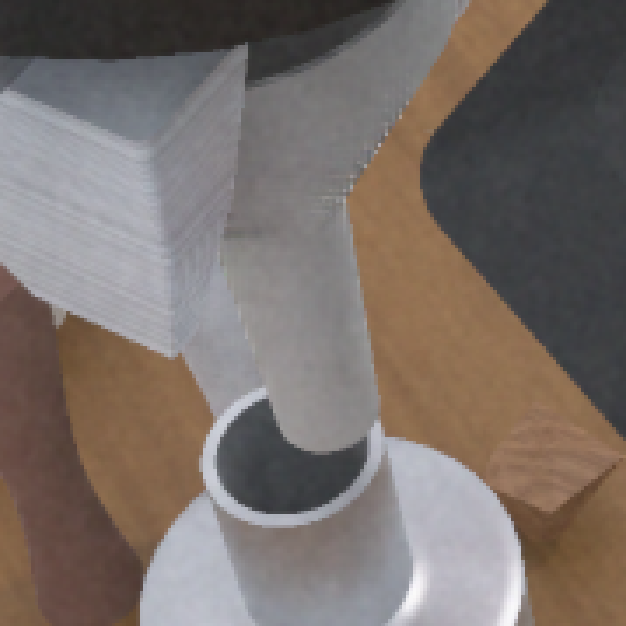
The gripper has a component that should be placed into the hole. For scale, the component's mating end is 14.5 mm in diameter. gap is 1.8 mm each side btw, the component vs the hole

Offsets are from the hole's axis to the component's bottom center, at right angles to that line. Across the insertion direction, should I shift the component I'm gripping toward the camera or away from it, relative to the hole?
I should shift it away from the camera.

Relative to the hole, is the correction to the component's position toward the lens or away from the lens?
Away from the lens

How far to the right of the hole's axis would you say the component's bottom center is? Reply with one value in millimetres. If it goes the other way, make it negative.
5.1

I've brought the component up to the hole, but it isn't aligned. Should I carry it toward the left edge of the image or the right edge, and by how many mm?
The left edge, 5.1 mm
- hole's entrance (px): (292, 450)
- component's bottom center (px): (328, 410)
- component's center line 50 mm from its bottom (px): (249, 102)
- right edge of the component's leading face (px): (378, 396)
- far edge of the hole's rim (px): (277, 393)
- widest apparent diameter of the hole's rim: 156 px
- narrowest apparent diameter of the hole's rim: 121 px
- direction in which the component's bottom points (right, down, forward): [0.04, 0.68, 0.73]
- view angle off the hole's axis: 37.7 degrees

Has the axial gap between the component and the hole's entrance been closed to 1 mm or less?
no
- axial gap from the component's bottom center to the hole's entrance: 10.8 mm
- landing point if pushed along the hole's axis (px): (343, 466)
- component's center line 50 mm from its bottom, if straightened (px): (249, 102)
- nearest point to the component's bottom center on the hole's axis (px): (276, 394)
